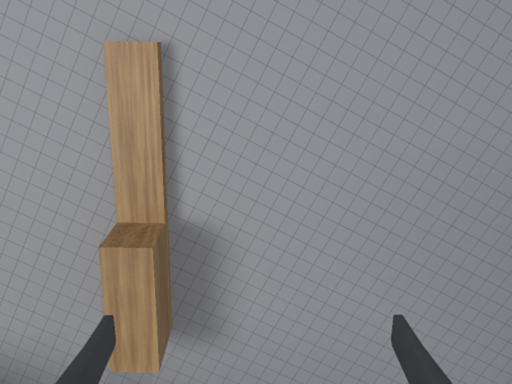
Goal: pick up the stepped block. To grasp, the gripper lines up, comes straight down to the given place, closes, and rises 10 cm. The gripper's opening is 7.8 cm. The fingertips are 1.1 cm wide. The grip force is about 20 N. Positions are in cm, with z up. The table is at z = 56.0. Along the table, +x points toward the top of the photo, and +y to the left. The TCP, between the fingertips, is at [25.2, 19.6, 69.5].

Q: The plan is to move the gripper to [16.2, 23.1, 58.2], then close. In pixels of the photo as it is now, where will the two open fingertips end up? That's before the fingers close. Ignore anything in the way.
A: [126, 344] and [260, 344]

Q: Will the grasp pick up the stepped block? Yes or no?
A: No
